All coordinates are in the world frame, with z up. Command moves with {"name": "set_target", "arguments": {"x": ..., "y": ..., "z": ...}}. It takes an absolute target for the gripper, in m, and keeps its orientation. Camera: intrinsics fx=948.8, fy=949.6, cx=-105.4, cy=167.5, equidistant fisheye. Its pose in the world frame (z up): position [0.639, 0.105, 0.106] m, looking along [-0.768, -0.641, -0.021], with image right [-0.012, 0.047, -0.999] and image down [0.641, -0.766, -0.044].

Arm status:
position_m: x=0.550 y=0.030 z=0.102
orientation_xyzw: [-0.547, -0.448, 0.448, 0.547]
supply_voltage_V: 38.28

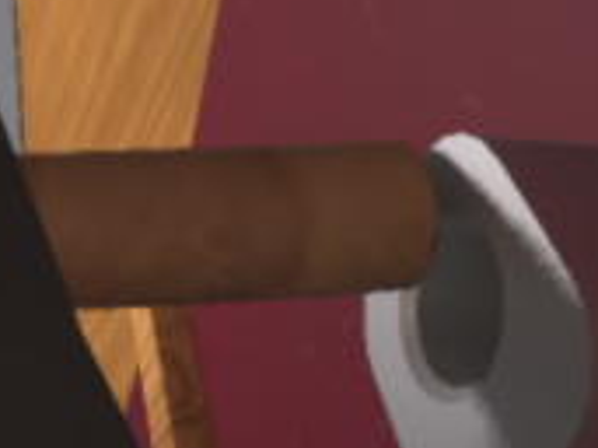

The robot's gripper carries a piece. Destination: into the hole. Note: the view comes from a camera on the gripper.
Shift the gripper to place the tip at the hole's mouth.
{"name": "set_target", "arguments": {"x": 0.563, "y": 0.027, "z": 0.101}}
